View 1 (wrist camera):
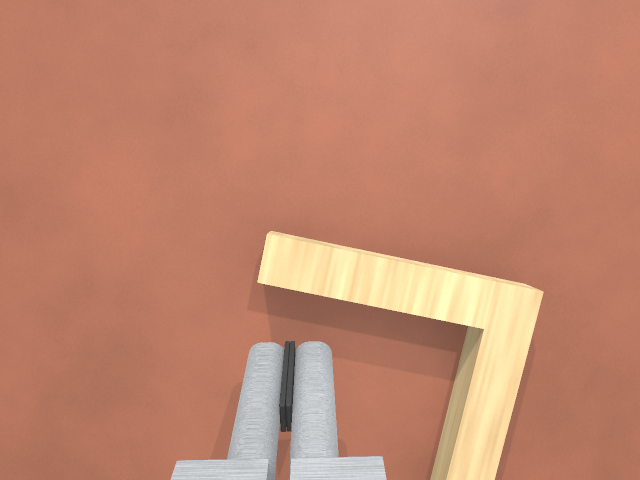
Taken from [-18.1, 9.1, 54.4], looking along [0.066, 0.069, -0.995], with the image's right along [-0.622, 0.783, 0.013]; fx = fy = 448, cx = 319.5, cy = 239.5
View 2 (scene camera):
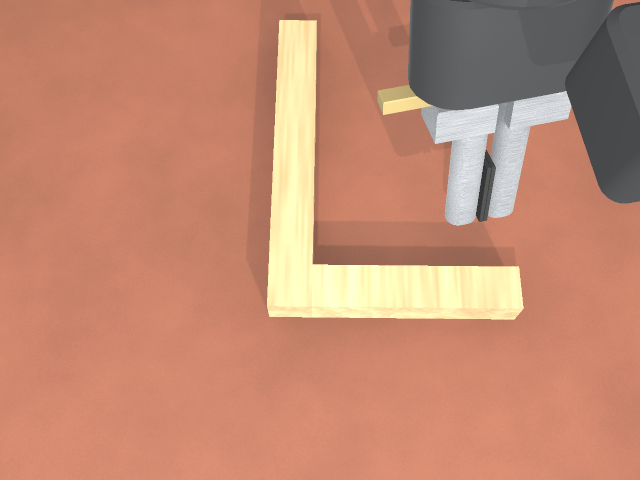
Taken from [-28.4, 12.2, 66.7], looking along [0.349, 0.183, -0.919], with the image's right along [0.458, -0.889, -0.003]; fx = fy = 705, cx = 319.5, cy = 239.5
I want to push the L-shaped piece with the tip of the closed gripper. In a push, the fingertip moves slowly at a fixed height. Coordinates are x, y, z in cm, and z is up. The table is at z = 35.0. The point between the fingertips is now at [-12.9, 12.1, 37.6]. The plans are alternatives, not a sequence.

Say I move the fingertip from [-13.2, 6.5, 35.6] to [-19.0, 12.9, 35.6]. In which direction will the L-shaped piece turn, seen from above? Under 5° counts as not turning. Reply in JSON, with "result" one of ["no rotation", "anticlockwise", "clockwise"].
{"result": "clockwise"}

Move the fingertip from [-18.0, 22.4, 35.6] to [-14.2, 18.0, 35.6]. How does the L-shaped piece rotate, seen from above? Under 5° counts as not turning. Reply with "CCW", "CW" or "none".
none

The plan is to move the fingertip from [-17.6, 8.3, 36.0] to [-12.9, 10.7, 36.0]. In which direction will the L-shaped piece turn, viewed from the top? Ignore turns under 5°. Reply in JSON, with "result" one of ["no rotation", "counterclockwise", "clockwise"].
{"result": "counterclockwise"}
